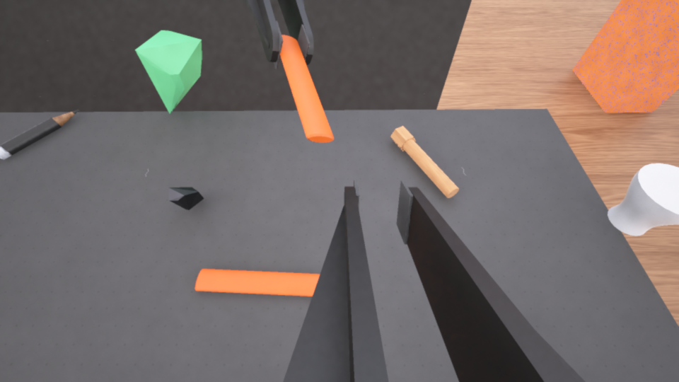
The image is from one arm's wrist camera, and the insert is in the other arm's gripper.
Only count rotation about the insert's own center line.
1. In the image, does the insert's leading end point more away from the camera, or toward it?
Toward
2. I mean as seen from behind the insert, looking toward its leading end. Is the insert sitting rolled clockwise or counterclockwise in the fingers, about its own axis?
Counterclockwise
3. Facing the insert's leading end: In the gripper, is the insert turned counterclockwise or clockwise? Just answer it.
Clockwise
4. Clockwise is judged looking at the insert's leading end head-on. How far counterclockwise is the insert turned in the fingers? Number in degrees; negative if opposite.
-6
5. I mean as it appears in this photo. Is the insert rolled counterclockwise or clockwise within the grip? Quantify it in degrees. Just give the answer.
Clockwise, 6°
